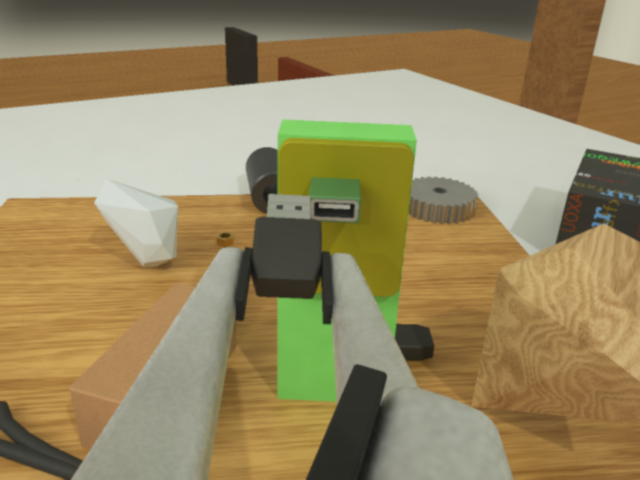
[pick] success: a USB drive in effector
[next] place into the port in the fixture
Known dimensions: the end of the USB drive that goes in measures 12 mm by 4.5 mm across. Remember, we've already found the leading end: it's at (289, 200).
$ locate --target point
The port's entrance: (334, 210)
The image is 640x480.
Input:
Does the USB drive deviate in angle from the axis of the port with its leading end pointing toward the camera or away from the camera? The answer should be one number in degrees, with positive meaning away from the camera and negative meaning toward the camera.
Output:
-16

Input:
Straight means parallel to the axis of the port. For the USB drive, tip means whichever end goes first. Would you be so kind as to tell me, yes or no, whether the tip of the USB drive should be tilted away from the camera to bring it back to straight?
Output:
Yes

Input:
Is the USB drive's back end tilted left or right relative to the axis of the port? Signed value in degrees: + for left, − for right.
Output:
-4

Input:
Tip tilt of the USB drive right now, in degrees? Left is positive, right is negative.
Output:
+4°

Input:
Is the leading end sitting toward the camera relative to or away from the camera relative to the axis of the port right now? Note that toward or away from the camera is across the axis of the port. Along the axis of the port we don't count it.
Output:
toward

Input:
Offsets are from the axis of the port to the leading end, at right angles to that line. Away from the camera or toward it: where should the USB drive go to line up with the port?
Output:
Away from it

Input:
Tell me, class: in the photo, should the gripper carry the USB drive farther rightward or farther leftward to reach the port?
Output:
It should carry it farther rightward.

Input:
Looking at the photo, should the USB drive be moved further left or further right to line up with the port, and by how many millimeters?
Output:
Further right, 13.6 mm

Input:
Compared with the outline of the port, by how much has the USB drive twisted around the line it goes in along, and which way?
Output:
Clockwise, 3°.

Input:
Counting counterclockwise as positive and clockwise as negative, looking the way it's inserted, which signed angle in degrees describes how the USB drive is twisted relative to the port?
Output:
-3°
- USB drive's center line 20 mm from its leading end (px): (287, 249)
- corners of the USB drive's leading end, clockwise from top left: (268, 193), (310, 195), (309, 207), (268, 205)
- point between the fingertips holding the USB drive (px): (286, 259)
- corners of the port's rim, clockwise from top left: (314, 201), (355, 203), (354, 218), (313, 216)
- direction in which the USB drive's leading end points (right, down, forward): [-0.01, -0.70, 0.72]
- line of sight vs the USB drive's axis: 41°
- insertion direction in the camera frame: [0.03, -0.46, 0.89]
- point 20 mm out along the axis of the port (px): (333, 240)
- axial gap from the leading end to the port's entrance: 9.0 mm
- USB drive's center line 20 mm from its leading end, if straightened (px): (282, 231)
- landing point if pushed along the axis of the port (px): (291, 188)
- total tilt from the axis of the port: 17°
